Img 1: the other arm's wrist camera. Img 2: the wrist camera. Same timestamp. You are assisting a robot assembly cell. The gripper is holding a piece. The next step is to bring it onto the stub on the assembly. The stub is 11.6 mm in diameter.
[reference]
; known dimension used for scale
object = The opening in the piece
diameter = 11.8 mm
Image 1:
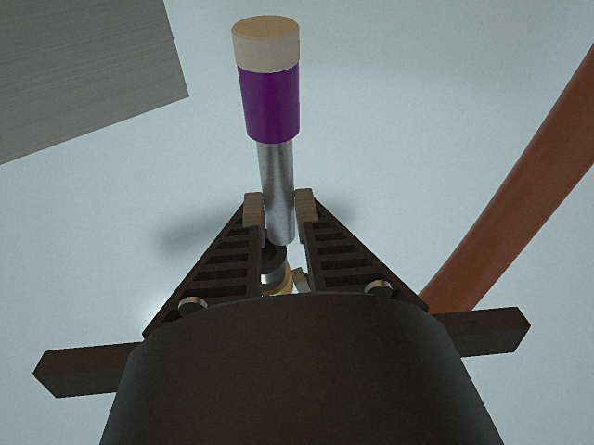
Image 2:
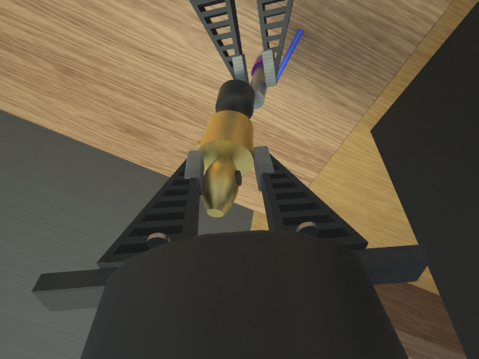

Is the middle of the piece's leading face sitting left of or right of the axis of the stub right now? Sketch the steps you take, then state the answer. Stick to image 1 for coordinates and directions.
Leading end at (261, 250), stub at (281, 234)
Gap along the axis ≈ 2.9 mm
Pushed straight on, it lands at (261, 246)
Its miss has a component of 21.8 px left
Scale that way ≈ 2.46 px/mm
Offset = 21.8 / 2.46 = 8.9 mm
=> left
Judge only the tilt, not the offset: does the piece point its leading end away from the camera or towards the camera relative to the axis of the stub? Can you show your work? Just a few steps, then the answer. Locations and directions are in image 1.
Leading end at (261, 250)
50 mm back along its center line: (269, 285)
If it were straight, that would be at (270, 309)
The difference has a component of 22.5 px away from the camera
At about 1.67 px/mm, that's 22.5 / 1.67 = 13.5 mm
Its tail end leans asin(13.5 / 50) = 16° that way, so its leading end points towards the camera
=> towards
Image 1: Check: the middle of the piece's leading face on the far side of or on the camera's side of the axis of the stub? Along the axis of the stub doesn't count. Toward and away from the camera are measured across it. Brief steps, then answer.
Image 1: leading end at (261, 250), stub at (281, 234)
Image 2: leading end at (236, 95), stub at (254, 100)
Let g be the gap along the axis, d the offset away from image 1's camera, and s the offset to the right in image 1
s ≈ -8.9 mm
In image 1 it looks 5.8 mm out along the axis: 0.65 g - 0.76 d - 0.04 s = 5.8
In image 2 it looks 0.5 mm out along the axis: 0.39 g + 0.84 d - 0.39 s = 0.5
Solving: g = 2.7 mm, d = -4.8 mm
=> camera's side
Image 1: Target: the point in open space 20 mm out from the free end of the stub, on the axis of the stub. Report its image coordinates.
(283, 263)
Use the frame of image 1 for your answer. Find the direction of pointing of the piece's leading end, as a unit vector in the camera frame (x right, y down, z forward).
[0.01, -0.45, -0.89]
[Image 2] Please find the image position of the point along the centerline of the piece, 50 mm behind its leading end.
(224, 163)
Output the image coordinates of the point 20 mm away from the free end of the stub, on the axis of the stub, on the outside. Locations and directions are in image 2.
(249, 114)
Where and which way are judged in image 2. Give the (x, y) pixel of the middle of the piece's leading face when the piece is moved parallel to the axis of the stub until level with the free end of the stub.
(237, 93)
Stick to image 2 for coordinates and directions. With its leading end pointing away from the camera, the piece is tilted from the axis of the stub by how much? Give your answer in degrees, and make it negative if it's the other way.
-14
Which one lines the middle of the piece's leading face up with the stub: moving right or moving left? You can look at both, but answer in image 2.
right
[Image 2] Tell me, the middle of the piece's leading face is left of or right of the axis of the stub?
left
